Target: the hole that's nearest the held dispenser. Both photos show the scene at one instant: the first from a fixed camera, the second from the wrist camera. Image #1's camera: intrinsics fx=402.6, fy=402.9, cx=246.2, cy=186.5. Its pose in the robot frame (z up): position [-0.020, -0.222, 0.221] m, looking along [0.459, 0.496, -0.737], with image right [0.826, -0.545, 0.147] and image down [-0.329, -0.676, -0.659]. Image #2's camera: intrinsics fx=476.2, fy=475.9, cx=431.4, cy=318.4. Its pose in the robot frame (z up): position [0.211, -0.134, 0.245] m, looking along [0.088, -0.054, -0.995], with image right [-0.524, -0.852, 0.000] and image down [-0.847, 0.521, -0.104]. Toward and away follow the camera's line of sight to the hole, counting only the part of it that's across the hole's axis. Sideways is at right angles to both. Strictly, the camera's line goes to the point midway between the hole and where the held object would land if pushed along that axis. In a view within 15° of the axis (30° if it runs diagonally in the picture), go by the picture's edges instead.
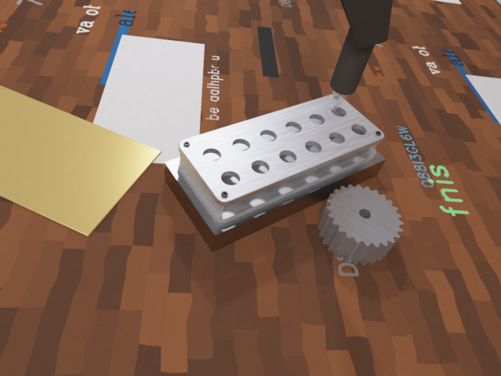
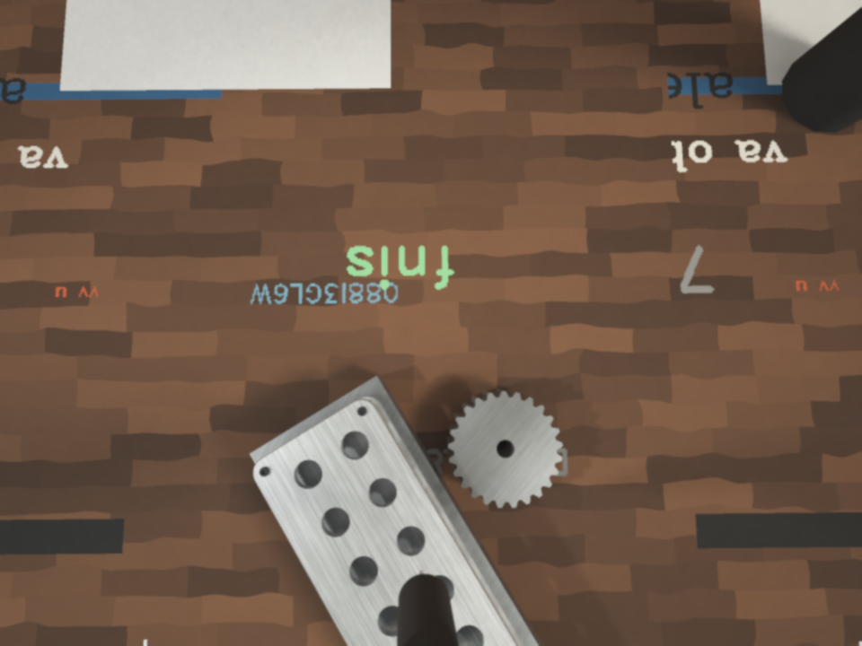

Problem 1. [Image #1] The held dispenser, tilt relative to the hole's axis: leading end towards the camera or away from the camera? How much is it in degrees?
Away, 3°
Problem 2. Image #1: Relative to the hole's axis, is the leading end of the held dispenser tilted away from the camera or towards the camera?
Away
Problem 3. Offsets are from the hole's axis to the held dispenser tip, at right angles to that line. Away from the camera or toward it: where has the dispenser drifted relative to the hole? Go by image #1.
Toward it
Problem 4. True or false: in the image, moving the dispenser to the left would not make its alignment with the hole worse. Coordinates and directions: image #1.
True
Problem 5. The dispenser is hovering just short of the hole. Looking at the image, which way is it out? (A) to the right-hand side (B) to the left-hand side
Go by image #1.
A
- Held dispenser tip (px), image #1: (333, 109)
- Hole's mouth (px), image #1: (313, 146)
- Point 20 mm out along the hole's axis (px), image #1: (321, 124)
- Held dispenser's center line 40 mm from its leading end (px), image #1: (355, 53)
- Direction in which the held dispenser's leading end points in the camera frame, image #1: [-0.13, 0.62, 0.77]
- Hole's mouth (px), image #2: (410, 541)
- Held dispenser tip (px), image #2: (422, 573)
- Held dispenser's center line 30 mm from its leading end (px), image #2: (425, 622)
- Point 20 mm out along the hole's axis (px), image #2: (408, 560)
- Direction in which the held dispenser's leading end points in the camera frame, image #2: [-0.05, 0.09, 0.99]
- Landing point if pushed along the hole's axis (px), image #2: (423, 535)
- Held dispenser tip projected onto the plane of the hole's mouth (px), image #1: (317, 152)
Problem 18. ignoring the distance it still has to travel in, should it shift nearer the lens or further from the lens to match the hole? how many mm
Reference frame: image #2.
further from the lens, 2 mm
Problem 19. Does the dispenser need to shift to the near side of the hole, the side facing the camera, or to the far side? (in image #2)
far
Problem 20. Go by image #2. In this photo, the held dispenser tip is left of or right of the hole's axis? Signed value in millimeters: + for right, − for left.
5
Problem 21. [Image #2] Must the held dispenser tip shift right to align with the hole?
No
